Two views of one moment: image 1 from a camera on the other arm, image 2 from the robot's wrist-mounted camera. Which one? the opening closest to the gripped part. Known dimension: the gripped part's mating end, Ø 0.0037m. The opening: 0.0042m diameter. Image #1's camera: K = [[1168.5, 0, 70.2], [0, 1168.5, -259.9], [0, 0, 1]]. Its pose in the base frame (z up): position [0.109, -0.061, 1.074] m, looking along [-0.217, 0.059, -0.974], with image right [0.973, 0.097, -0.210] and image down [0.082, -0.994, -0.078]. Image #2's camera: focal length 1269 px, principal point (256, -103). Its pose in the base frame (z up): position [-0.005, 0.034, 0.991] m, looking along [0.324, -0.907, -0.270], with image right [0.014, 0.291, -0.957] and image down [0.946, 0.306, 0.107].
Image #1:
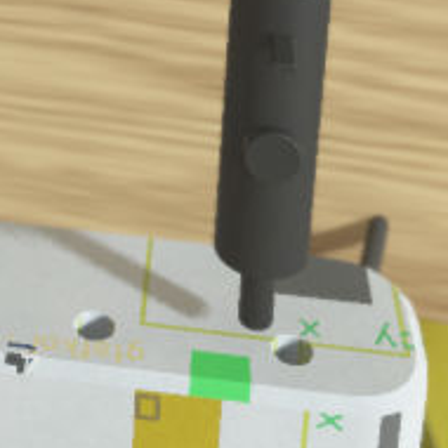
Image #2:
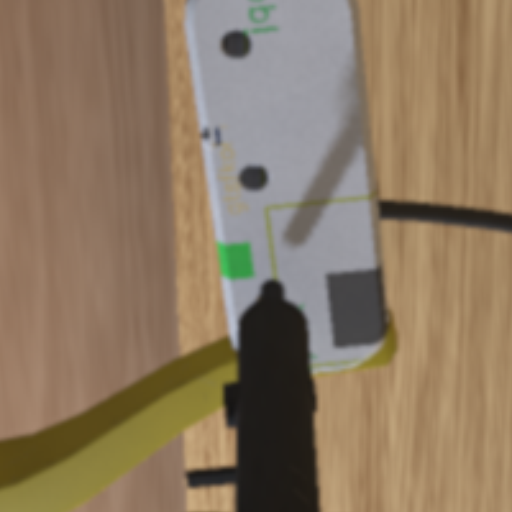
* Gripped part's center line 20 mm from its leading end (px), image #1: (268, 148)
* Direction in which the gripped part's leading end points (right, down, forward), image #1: [-0.03, 0.97, 0.22]
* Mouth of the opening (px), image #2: (270, 302)
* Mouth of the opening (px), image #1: (292, 349)
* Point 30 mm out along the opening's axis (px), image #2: (273, 454)
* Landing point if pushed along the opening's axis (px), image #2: (271, 278)
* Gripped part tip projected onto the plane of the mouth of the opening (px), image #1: (253, 340)
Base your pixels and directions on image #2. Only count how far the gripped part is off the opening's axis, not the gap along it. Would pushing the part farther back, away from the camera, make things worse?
No
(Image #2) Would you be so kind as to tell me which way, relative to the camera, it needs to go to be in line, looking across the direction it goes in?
Away from the camera
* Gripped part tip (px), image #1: (255, 319)
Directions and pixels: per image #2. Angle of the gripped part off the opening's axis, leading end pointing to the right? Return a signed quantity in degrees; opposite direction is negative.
0.0
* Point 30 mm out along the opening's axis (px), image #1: (315, 88)
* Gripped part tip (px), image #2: (272, 289)
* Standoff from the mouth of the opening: 3 mm
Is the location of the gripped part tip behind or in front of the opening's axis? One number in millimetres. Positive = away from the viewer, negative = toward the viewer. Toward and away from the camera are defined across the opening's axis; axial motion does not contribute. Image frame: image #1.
0
